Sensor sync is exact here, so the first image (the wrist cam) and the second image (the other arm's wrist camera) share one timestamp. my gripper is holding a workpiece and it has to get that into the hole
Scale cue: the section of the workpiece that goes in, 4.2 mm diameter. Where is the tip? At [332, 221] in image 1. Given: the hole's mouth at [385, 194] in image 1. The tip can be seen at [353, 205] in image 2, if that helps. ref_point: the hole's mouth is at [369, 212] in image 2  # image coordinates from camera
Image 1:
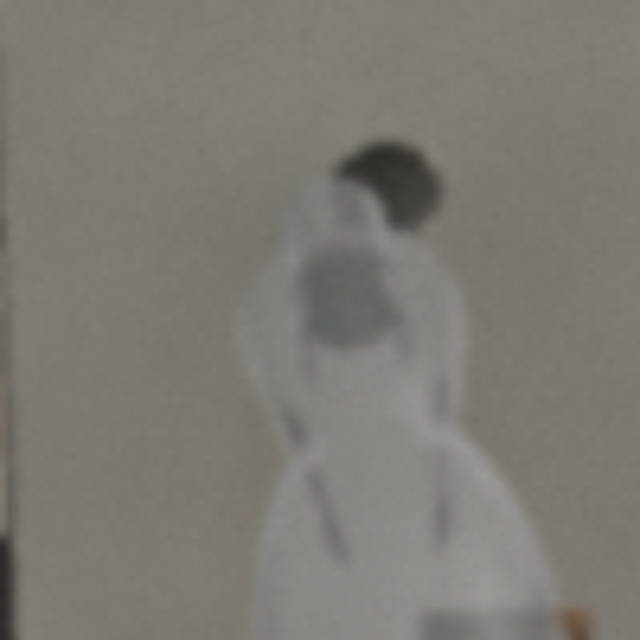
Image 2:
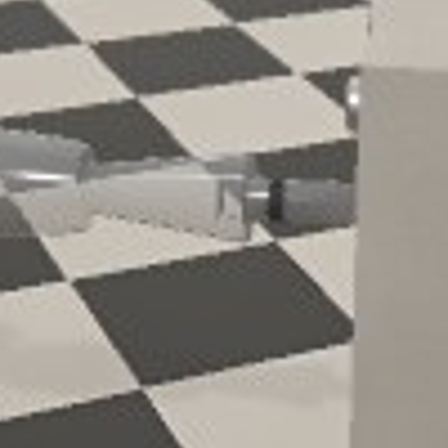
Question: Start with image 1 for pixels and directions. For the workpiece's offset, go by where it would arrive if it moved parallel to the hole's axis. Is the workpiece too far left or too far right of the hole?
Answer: left
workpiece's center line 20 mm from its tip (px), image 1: [371, 434]
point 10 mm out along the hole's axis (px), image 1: [406, 292]
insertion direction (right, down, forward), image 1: [-0.03, -0.42, 0.91]
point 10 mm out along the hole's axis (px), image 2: [268, 206]
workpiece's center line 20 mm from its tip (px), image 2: [155, 192]
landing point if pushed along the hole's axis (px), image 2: [371, 206]
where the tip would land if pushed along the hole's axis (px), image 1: [329, 204]

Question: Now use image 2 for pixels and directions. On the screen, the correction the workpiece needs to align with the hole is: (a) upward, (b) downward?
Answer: (b) downward

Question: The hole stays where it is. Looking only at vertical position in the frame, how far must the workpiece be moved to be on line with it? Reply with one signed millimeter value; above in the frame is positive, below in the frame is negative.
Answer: -0.6 mm
